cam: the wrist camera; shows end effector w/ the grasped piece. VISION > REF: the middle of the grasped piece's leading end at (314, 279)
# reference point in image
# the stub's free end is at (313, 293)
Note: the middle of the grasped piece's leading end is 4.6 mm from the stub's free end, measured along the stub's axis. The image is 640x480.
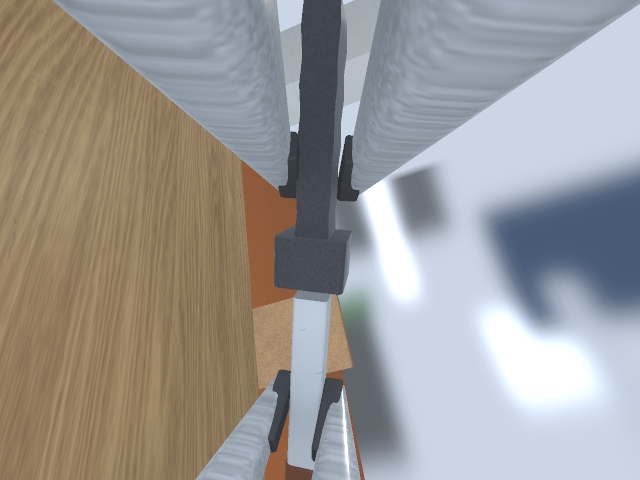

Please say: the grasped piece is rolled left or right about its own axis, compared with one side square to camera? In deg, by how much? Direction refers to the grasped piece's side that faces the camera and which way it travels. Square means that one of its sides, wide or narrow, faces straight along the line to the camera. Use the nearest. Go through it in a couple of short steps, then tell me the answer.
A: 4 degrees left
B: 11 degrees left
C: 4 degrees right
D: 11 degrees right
Across its leading end, its midline runs from (283, 276) to (346, 283)
Square to the camera, that would run from (281, 278) to (346, 280)
So it's rolled about 11° left
Answer: B
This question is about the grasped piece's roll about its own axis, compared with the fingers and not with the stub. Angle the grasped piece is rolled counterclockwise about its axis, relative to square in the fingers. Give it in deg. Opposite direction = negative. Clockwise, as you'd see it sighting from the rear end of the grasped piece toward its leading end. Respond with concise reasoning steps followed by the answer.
Across its leading end, its midline runs from (283, 276) to (346, 283)
Square in the fingers, that would run from (281, 278) to (346, 280)
So it's rolled about 11° clockwise
Answer: -11
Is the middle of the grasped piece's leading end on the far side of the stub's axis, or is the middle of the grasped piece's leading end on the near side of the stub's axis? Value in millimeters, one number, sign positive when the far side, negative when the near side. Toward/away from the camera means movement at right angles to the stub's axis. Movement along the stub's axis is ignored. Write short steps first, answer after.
Leading end at (314, 279), stub at (313, 293)
Gap along the axis ≈ 4.6 mm
Pushed straight on, it lands at (313, 293)
Its miss has a component of 0.3 px to the near side
Scale that way ≈ 1.31 px/mm
Offset = 0.3 / 1.31 = 0.2 mm
Answer: -0.2
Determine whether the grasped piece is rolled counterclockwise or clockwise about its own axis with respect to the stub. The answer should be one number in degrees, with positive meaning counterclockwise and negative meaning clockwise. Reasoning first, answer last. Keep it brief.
Across its leading end, its midline runs from (283, 276) to (346, 283)
Matched to the stub, that would run from (283, 276) to (346, 283)
So it's rolled about 0°
Answer: 0
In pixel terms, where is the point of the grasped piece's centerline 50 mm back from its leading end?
(323, 99)
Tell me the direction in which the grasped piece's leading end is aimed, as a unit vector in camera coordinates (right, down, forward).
[-0.06, 0.97, 0.22]
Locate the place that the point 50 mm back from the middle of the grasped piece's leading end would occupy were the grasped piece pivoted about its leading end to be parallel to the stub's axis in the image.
(324, 99)
